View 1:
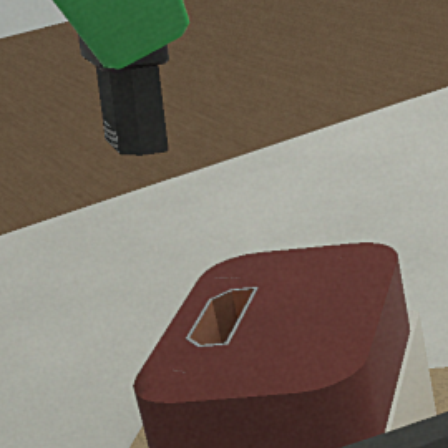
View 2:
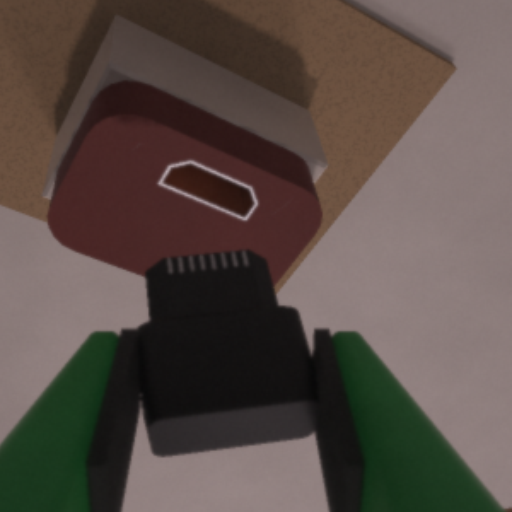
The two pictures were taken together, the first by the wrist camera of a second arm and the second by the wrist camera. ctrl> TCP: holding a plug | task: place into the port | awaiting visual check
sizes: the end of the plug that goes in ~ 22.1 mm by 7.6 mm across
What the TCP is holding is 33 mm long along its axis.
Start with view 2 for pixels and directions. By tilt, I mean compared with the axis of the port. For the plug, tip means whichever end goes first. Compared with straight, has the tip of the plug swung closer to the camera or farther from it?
closer

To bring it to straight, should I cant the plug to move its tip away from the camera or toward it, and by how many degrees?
Tip away from the camera, 7°

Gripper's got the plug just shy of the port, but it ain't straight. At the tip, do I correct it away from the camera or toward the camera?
Away

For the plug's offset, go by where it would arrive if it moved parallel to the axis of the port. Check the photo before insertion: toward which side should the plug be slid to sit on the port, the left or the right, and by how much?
The right, 3 mm

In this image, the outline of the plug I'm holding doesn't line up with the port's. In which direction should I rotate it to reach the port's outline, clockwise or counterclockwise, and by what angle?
Clockwise, 30°.

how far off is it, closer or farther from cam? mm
closer, 9 mm

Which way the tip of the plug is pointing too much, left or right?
It points too much to the left.
